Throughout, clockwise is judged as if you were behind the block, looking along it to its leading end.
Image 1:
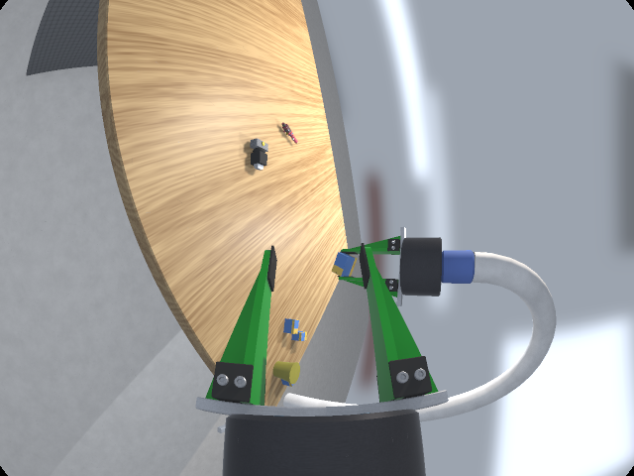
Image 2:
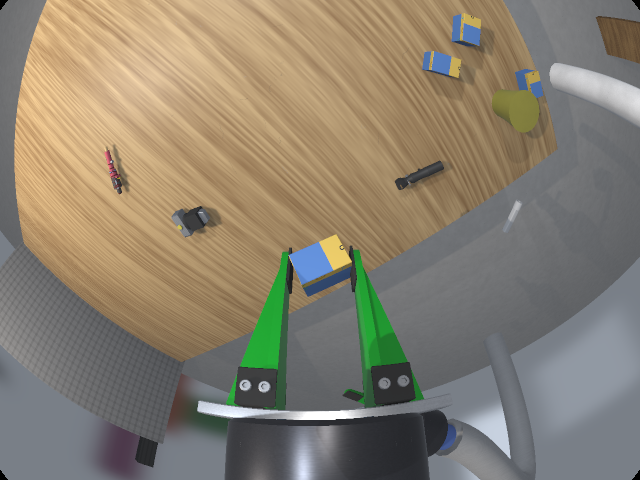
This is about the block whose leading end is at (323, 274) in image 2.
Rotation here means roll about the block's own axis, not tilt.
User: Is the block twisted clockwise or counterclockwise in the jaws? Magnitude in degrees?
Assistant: 23 degrees counterclockwise

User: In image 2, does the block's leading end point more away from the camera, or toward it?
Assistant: Away

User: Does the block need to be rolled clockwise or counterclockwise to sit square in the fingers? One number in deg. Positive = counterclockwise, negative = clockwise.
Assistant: -23
